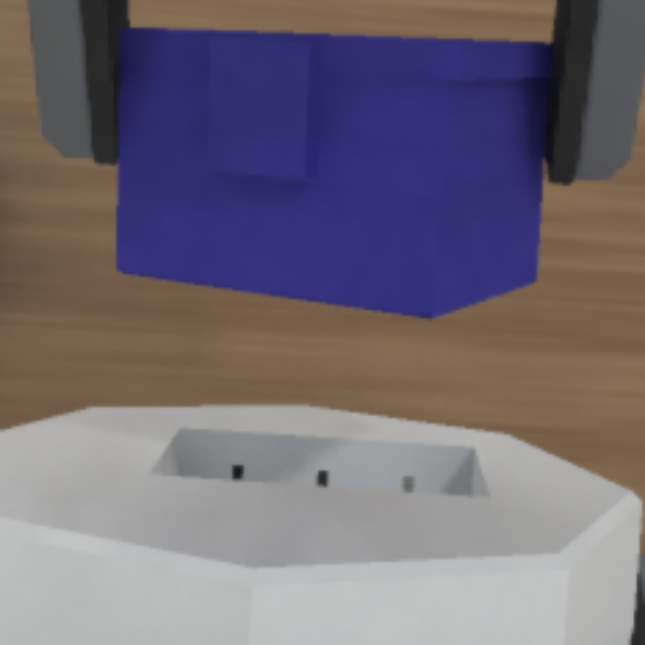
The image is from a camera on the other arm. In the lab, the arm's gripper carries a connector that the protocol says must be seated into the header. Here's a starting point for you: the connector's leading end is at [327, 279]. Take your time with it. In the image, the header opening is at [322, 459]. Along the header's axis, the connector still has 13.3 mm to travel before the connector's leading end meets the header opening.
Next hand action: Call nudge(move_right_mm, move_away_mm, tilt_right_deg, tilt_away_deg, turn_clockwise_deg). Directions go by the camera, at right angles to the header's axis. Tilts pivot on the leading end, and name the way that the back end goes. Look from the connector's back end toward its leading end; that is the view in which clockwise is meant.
nudge(0.3, 10.2, 1, 4, -27)
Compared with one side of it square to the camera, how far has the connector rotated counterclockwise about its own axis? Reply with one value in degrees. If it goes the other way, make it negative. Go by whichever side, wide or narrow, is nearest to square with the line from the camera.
-29
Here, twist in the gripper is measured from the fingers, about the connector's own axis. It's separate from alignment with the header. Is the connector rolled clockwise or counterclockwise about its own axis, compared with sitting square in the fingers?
Clockwise
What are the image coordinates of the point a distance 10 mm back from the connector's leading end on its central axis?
[334, 113]
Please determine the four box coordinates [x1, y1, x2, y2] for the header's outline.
[148, 427, 490, 497]
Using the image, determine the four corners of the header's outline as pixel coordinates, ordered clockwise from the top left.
[180, 427], [474, 446], [490, 497], [148, 474]
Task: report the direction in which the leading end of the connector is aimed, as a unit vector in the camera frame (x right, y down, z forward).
[-0.04, 0.99, 0.15]
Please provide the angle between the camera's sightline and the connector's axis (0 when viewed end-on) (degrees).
80°
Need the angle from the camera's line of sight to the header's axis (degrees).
77°
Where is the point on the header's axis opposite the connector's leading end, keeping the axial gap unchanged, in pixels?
[333, 264]
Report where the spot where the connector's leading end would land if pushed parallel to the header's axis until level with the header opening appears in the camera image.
[316, 496]
